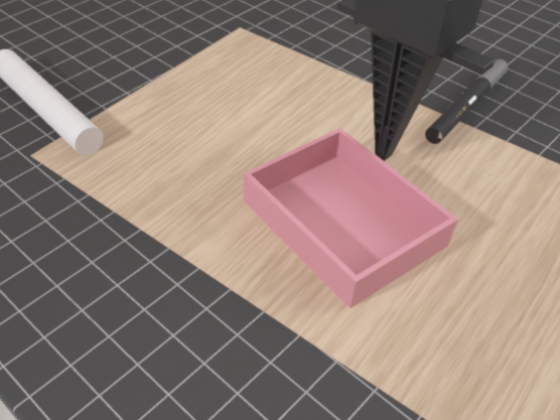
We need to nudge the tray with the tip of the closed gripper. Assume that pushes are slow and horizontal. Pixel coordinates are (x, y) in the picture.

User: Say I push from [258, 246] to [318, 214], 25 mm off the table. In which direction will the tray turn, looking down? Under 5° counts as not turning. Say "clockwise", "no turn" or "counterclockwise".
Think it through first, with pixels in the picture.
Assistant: In the picture, it goes mostly right.
The center of mass is at [343, 214]. Projected to the push's height, it's at [346, 199].
The push's line passes through the center of mass.
Pushing right, through the center of mass, slides it with almost no turn.
Answer: no turn
